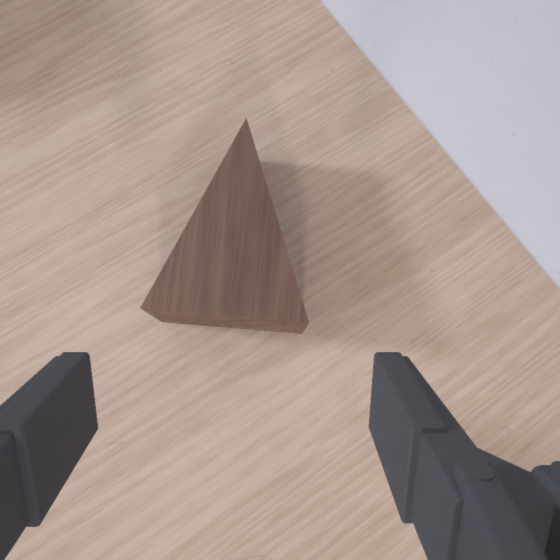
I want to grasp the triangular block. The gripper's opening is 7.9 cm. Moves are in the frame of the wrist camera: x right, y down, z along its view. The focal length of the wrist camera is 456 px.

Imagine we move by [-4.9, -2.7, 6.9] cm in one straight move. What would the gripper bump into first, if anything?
The triangular block

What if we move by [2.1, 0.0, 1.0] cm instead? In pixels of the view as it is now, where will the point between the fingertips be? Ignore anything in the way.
[303, 383]

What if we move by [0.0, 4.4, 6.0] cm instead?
[248, 461]
